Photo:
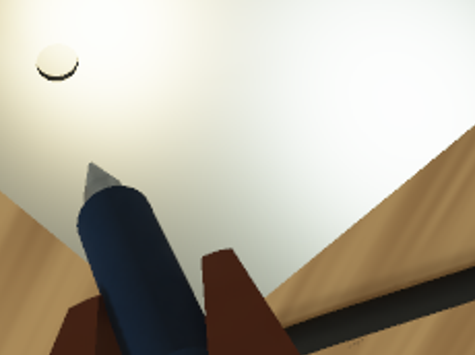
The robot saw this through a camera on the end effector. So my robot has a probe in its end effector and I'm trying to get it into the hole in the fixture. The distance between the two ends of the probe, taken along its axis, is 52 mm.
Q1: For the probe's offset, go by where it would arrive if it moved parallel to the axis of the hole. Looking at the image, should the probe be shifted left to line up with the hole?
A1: Yes
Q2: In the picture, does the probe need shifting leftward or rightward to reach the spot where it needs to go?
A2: It needs shifting leftward.
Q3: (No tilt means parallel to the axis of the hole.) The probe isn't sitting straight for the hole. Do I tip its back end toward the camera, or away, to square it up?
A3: Away
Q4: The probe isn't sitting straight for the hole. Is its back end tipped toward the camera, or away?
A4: Toward
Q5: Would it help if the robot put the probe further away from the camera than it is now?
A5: No
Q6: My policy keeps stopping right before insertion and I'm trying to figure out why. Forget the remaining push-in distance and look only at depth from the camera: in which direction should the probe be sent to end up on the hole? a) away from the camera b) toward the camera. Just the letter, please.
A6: b
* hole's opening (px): (57, 62)
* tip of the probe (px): (91, 165)
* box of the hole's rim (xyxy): [36, 43, 78, 81]
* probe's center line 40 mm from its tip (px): (161, 329)
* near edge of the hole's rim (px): (54, 43)
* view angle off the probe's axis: 31°
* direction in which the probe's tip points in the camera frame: [-0.25, -0.27, 0.93]
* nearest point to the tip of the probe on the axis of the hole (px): (64, 116)
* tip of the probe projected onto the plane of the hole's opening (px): (81, 108)
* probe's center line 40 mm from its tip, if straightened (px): (122, 350)
